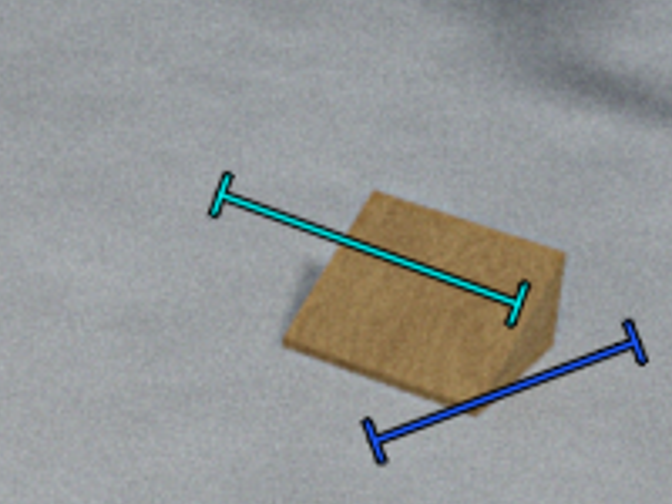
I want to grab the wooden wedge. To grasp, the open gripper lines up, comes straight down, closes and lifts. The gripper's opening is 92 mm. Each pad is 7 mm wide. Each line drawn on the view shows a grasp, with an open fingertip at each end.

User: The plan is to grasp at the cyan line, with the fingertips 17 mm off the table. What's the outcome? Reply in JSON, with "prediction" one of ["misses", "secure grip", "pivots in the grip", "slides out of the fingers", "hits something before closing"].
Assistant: {"prediction": "hits something before closing"}
